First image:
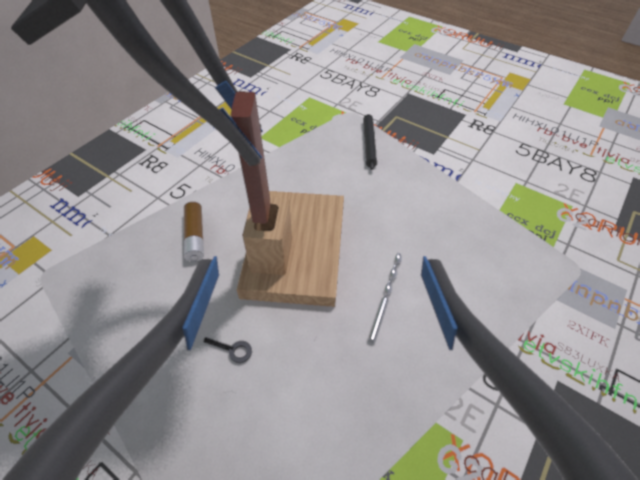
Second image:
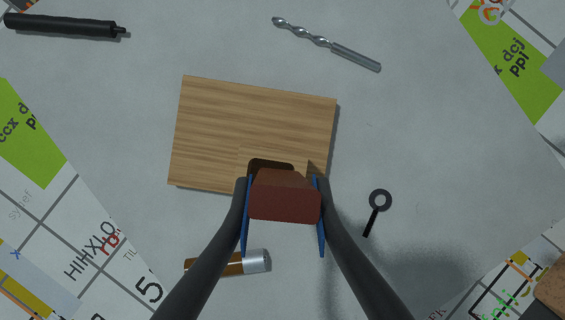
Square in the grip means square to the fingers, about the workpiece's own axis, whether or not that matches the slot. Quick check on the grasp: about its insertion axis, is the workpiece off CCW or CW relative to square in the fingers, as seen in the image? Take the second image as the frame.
CW

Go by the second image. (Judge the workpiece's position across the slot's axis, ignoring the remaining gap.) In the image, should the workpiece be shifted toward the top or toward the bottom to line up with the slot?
Toward the top

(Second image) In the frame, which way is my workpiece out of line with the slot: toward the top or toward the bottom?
bottom

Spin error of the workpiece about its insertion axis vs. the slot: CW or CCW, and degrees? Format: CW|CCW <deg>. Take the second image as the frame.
CCW 3

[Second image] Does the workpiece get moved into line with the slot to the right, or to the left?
left

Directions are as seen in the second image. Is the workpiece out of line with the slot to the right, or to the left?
right
